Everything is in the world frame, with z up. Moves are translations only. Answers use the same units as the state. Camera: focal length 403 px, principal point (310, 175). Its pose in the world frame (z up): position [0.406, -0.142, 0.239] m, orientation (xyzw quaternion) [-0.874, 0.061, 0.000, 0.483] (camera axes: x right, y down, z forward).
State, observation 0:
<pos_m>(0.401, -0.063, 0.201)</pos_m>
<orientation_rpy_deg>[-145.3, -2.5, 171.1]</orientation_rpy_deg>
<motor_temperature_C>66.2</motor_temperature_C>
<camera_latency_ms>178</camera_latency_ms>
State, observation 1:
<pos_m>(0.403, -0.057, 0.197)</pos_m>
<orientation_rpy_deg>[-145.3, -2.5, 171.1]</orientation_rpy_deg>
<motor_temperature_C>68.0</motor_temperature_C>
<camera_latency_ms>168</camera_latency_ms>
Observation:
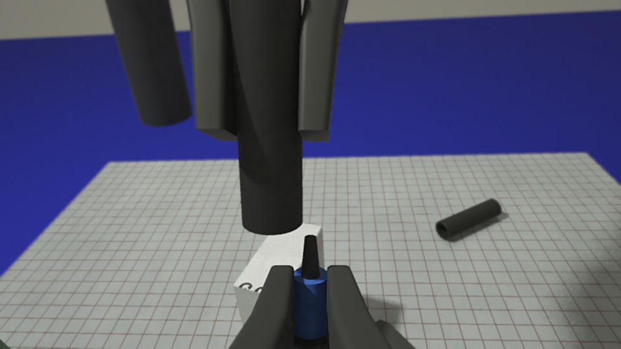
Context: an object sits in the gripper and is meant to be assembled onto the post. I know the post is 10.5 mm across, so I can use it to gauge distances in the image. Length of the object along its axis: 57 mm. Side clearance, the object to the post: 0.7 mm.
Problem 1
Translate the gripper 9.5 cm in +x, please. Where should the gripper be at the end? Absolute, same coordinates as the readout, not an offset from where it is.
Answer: (0.498, -0.057, 0.197)
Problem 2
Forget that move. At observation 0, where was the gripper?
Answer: (0.401, -0.063, 0.201)
